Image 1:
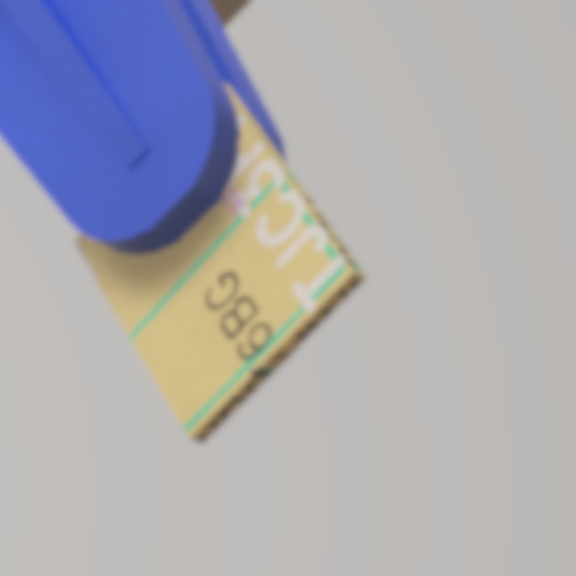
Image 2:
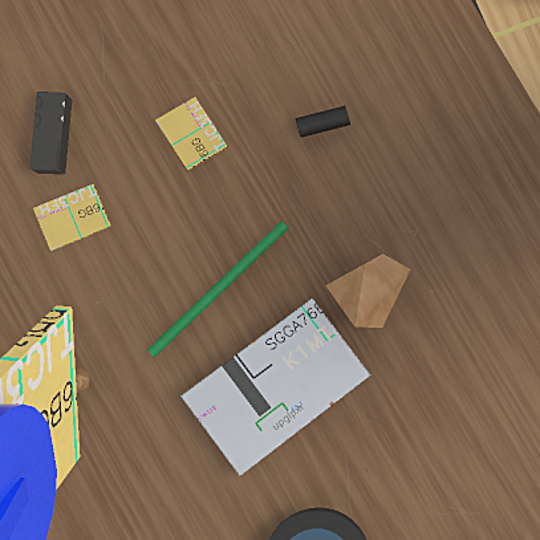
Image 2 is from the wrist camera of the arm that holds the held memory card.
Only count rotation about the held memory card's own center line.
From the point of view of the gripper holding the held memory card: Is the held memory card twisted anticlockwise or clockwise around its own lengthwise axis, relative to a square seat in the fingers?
Clockwise

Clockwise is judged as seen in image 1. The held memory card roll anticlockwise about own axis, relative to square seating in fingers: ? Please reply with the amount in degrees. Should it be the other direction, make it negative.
5

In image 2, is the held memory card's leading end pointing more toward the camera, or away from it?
Away
